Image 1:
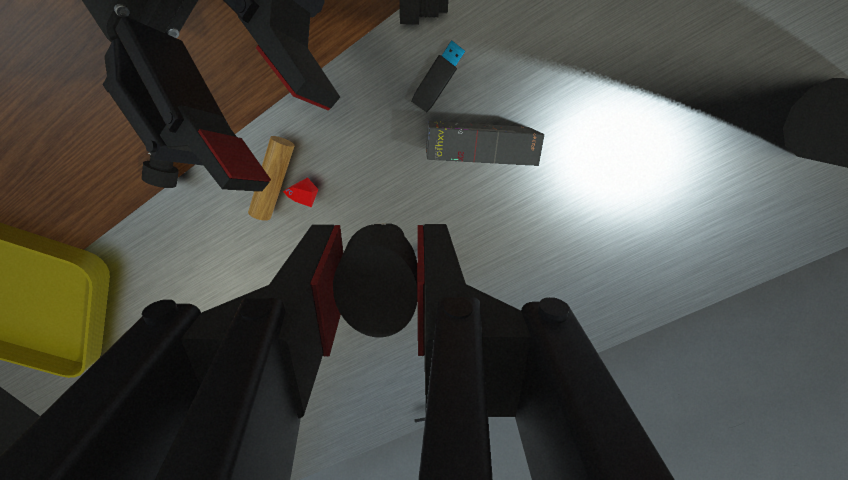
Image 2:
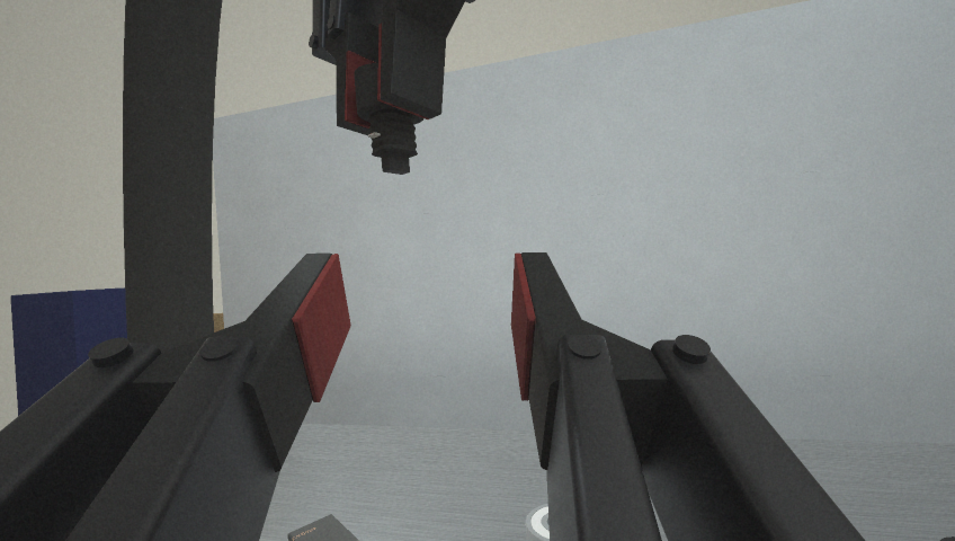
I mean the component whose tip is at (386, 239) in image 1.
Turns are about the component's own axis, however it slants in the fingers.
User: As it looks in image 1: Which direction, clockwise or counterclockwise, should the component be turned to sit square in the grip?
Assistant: Clockwise
